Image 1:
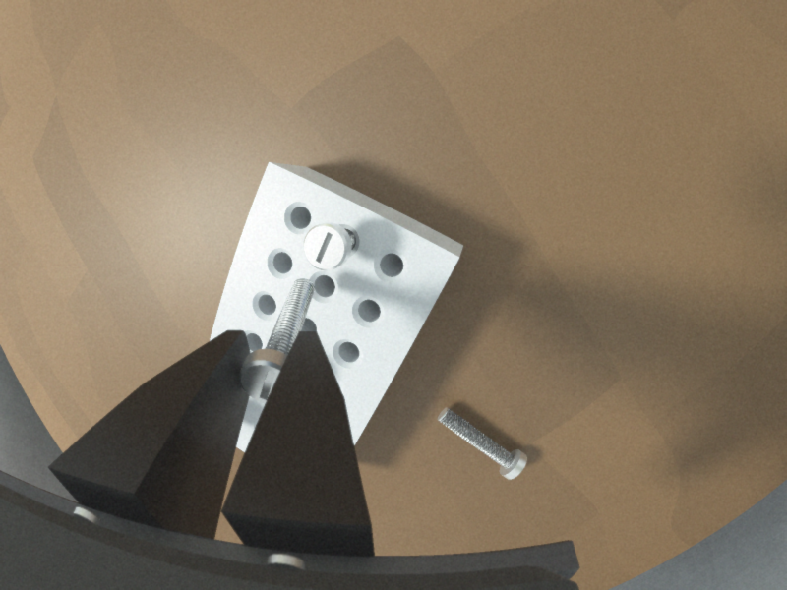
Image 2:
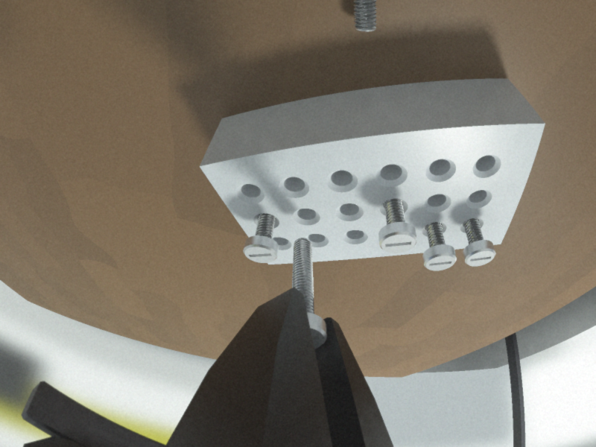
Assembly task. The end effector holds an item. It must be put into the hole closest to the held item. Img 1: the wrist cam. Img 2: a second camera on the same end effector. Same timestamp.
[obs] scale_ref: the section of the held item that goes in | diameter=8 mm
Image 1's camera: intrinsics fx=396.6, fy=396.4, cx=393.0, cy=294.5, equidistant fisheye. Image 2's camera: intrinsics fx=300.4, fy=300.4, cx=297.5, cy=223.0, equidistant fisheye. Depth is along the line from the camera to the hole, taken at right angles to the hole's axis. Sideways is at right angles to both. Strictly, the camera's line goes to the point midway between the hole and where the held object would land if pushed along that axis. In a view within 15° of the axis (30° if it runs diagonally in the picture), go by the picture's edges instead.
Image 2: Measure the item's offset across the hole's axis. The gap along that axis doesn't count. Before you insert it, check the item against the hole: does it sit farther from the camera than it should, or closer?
Farther
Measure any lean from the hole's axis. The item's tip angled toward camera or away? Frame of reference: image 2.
away
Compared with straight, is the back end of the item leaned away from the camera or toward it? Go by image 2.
Toward the camera
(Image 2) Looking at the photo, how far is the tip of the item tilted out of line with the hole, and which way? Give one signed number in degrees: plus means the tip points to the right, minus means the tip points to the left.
-3.3°
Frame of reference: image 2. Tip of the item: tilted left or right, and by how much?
Left by 3.3°
